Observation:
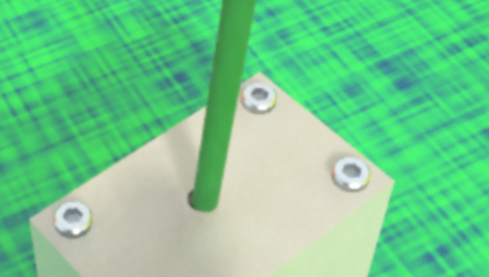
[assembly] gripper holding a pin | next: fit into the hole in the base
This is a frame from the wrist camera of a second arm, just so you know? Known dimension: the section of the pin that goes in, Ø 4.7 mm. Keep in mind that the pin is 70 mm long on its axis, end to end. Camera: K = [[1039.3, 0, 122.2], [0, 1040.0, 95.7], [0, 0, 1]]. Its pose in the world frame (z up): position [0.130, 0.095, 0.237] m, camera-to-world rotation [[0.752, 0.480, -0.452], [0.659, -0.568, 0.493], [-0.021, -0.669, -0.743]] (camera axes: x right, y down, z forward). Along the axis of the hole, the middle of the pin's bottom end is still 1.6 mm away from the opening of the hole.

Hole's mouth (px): (202, 199)
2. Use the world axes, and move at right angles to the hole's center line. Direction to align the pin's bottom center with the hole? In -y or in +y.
+y
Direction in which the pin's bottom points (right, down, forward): [-0.04, 0.65, 0.76]
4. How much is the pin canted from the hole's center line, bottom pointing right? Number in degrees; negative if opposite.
-3
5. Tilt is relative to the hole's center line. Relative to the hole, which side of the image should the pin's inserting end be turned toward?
Right
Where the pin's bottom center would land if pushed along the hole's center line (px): (204, 206)
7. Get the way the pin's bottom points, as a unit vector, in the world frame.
[-0.06, -0.02, -1.00]
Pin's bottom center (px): (205, 201)
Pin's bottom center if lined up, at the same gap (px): (202, 193)
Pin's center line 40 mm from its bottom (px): (231, 43)
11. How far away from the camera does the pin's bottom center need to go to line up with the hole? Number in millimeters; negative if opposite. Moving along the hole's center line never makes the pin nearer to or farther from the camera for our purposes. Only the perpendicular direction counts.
1.6
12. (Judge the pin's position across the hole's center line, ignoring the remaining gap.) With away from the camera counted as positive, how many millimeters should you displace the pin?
1.6 mm
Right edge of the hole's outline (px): (217, 200)
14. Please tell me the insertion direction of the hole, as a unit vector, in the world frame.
[0.00, 0.00, -1.00]
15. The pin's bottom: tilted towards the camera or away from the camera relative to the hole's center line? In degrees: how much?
Away, 1 degree
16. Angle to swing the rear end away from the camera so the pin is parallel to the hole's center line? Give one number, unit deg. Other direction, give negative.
1
